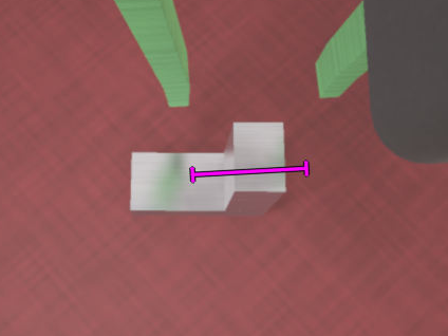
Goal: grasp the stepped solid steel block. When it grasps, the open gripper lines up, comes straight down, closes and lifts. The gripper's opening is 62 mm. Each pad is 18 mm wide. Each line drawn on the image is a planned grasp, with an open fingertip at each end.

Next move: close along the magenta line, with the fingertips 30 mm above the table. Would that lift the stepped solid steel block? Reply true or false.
true
